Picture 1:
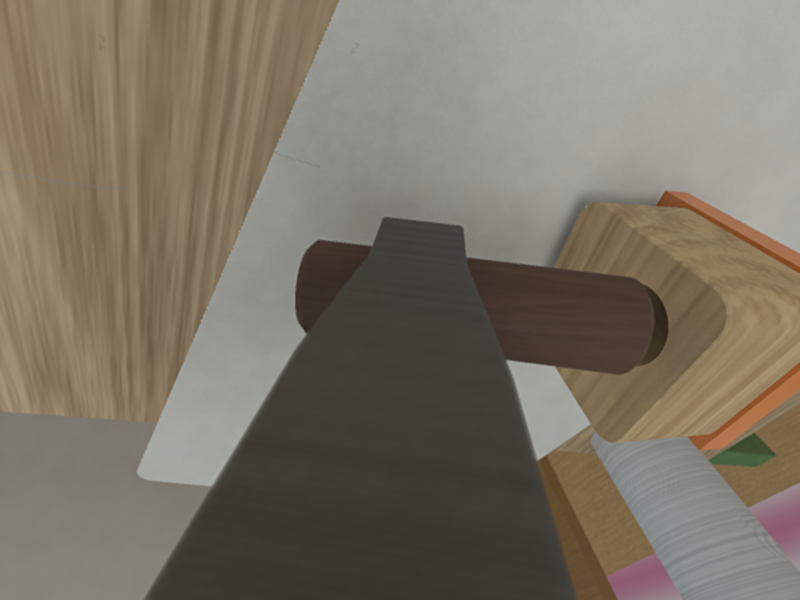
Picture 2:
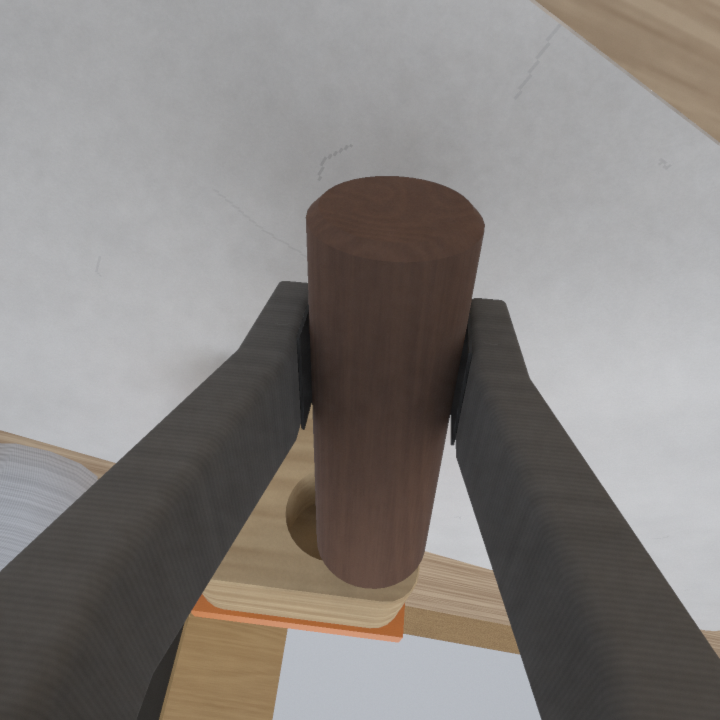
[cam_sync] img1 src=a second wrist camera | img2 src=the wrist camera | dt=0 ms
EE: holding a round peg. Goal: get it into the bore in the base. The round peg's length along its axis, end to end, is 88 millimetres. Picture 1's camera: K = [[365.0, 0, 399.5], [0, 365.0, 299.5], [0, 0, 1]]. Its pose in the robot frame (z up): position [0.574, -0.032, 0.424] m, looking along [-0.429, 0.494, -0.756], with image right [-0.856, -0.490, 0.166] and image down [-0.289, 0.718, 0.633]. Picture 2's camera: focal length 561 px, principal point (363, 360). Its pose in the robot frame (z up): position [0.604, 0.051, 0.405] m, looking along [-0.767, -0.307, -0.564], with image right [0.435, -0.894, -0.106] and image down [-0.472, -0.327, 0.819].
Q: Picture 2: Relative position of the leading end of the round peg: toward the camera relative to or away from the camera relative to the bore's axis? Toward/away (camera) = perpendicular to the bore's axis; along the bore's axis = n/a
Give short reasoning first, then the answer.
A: Picture 2: tip at (371, 541), bore at (334, 512)
Picture 1: tip at (626, 326), bore at (628, 323)
Let g be the gap along the axis, d the offset away from picture 2's camera, and s the offset to the right in picture 2
s ≈ 11.0 mm
In picture 2 it looks -6.2 mm out along the axis: 0.33 g + 0.94 d - 0.1 s = -6.2
In picture 1 it looks 0.7 mm out along the axis: 0.71 g + 0.48 d - 0.52 s = 0.7
Solving: g = 16.7 mm, d = -11.3 mm
Answer: Toward
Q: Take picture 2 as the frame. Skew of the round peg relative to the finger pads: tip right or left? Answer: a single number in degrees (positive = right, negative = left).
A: 0
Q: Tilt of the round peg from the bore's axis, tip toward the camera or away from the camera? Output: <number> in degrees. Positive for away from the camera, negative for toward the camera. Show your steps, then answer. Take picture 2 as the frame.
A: Tip at (371, 541)
50 mm back along its center line: (382, 394)
If it were straight, that would be at (396, 457)
The difference has a component of 64.9 px away from the camera
At about 4.83 px/mm, that's 64.9 / 4.83 = 13.4 mm
Its rear end leans asin(13.4 / 50) = 16° that way, so its tip points toward the camera
Answer: -16
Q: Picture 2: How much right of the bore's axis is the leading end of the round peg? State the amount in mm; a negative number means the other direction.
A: 11.0
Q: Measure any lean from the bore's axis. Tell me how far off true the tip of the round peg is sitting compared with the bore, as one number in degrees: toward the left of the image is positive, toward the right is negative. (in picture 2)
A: -5°
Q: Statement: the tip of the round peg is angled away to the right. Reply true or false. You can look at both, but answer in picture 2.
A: true
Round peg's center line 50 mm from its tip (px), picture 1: (443, 303)
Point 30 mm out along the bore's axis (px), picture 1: (546, 324)
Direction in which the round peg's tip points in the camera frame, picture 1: [0.99, 0.12, -0.04]
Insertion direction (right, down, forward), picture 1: [0.98, 0.01, 0.22]
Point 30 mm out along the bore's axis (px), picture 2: (338, 470)
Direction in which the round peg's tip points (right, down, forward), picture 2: [-0.03, 0.77, 0.64]
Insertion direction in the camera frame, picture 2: [-0.08, 0.56, 0.83]
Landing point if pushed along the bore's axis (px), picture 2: (365, 559)
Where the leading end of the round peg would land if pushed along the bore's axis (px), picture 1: (675, 325)
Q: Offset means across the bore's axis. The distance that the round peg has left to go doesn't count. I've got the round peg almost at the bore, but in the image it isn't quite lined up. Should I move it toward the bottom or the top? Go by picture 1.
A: top
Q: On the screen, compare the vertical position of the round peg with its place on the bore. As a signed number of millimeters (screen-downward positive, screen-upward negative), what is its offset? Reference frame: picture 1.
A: +0.7 mm
